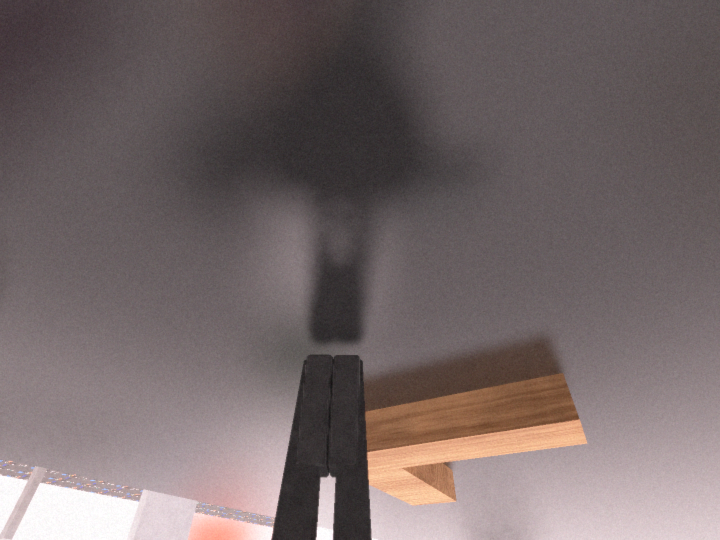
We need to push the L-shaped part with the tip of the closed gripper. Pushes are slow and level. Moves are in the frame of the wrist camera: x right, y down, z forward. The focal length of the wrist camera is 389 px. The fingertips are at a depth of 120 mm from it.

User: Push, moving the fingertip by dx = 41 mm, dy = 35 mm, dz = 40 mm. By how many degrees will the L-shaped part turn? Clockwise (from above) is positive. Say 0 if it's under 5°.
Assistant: 14
